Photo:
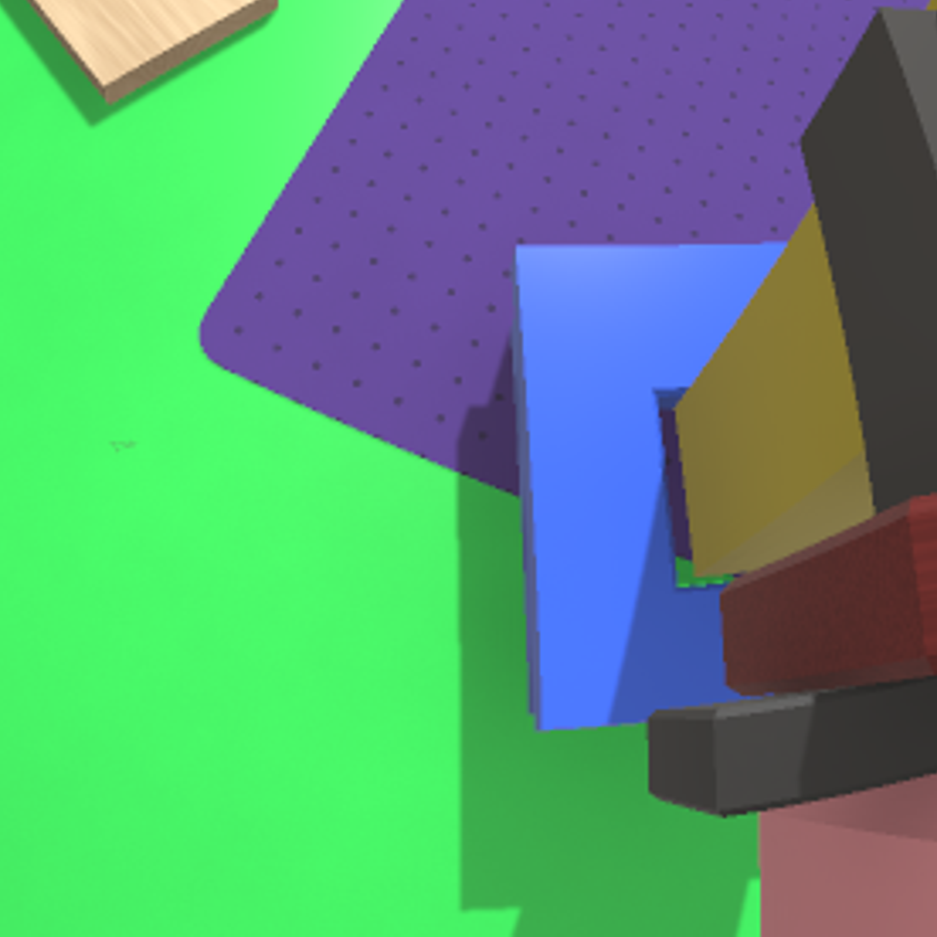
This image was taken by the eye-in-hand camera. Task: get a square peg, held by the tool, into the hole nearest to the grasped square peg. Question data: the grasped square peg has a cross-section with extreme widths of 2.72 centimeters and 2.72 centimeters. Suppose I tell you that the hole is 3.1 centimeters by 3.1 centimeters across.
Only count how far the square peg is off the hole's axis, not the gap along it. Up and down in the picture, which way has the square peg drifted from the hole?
Down
